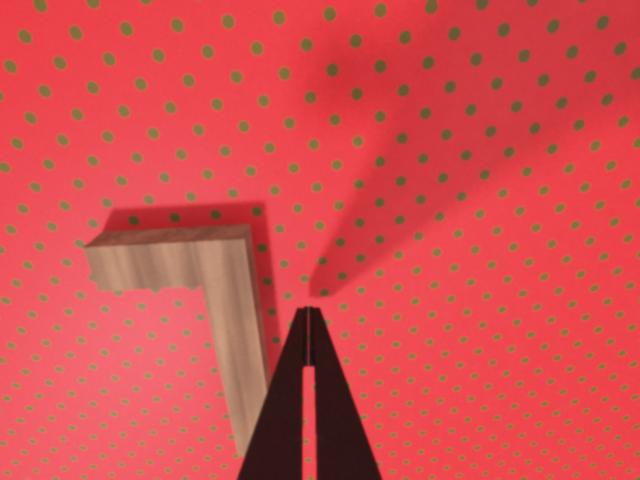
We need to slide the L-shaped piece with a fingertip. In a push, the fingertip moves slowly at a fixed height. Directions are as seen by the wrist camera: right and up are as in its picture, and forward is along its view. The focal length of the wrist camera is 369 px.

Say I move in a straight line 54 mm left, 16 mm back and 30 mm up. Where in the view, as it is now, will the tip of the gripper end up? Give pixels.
(146, 236)

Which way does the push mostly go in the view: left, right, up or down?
left

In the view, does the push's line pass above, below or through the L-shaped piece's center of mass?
Above it

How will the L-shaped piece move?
It slides, and turns counterclockwise by about 25° (seen from above).
